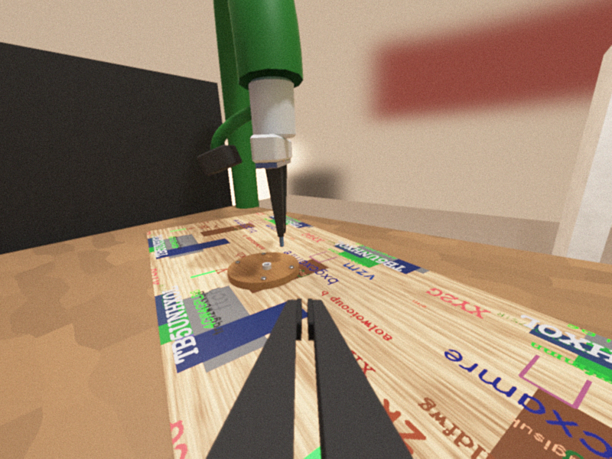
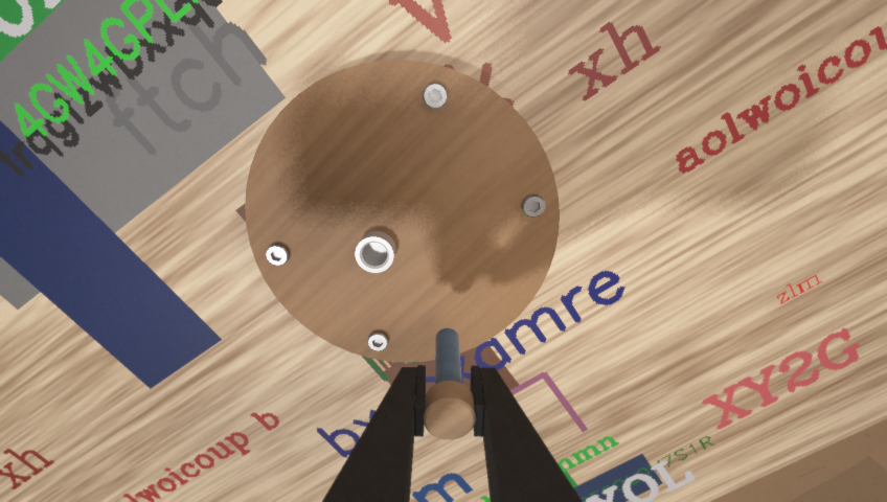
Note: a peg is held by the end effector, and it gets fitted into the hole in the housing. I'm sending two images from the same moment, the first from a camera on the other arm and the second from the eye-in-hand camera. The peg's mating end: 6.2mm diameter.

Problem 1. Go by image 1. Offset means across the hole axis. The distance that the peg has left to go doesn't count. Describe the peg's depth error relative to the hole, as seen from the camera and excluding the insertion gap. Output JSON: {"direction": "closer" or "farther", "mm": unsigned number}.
{"direction": "farther", "mm": 17.0}

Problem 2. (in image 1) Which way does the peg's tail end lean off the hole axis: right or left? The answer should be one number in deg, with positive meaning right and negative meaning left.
0

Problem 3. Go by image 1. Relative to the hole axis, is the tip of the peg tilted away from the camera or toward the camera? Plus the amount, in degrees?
0°
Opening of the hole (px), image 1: [266, 264]
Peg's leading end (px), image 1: [281, 246]
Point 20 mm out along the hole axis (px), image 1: [265, 249]
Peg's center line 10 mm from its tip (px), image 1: [281, 239]
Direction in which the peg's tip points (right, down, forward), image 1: [0.04, 0.96, 0.29]
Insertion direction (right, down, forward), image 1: [0.04, 0.96, 0.29]
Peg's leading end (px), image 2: [447, 338]
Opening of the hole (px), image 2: [374, 255]
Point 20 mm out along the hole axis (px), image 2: [362, 283]
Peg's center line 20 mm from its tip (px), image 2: [448, 385]
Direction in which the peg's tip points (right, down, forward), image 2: [-0.02, -0.34, 0.94]
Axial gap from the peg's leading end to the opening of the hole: 15.8 mm
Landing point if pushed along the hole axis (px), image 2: [446, 310]
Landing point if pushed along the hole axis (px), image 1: [282, 257]
